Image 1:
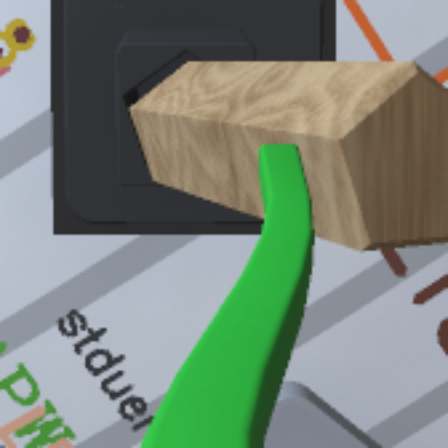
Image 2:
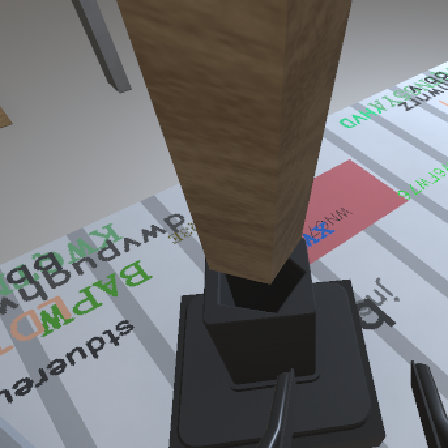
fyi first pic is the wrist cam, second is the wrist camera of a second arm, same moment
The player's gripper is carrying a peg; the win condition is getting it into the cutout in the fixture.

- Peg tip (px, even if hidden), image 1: (187, 126)
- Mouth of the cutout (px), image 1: (186, 115)
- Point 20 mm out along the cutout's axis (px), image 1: (187, 129)
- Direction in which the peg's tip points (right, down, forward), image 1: [-0.29, 0.03, 0.96]
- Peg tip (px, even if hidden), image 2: (251, 242)
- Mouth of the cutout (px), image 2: (258, 276)
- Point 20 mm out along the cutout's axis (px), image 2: (248, 232)
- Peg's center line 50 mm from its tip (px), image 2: (242, 96)
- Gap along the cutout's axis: 15.9 mm
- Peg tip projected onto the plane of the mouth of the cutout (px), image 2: (258, 276)
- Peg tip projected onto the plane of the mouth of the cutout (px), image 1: (186, 115)

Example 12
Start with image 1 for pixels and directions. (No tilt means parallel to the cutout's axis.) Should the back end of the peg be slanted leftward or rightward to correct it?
It should be slanted leftward.

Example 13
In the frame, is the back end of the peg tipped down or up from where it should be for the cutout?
up

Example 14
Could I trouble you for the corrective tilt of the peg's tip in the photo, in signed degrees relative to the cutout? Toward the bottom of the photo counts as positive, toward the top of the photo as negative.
-6°
